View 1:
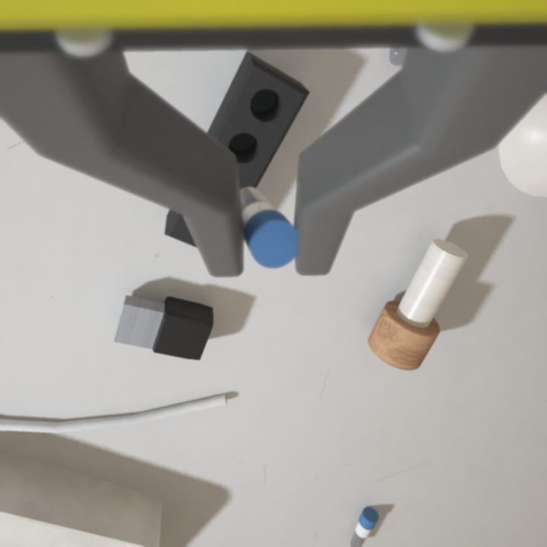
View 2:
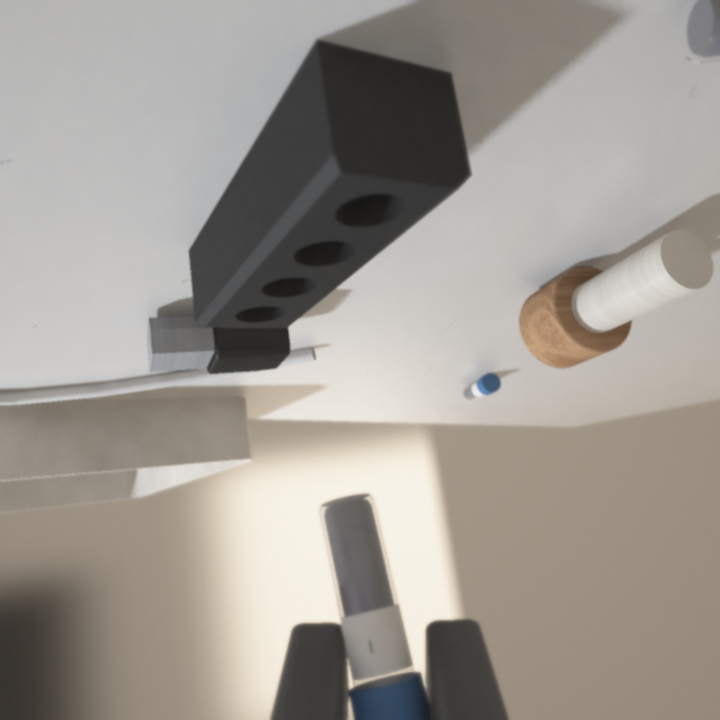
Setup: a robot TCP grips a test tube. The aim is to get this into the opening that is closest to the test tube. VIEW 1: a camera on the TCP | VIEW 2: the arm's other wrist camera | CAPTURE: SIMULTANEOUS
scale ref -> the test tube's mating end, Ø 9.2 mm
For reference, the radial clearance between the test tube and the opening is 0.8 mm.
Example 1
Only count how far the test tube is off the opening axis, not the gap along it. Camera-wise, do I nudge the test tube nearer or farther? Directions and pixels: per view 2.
nearer
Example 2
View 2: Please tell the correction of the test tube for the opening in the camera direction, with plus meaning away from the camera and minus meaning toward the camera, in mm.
-3 mm
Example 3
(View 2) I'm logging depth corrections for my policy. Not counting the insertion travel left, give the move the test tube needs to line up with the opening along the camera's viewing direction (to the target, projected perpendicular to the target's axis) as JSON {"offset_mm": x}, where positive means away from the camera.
{"offset_mm": -3}
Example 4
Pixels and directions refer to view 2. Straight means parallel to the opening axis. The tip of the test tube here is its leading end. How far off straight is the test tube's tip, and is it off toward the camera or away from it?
7.7°, away from the camera
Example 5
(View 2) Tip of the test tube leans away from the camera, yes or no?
Yes
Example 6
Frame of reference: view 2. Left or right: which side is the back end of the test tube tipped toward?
Right
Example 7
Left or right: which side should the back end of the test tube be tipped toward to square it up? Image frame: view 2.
Left
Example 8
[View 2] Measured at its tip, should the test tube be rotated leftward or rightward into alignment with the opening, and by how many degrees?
Rightward, 4.6°
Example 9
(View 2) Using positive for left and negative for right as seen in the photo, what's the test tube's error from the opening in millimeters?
+2 mm
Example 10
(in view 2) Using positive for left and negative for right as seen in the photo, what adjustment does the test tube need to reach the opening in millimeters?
-2 mm
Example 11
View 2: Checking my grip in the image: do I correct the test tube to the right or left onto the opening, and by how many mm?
Right, 2 mm
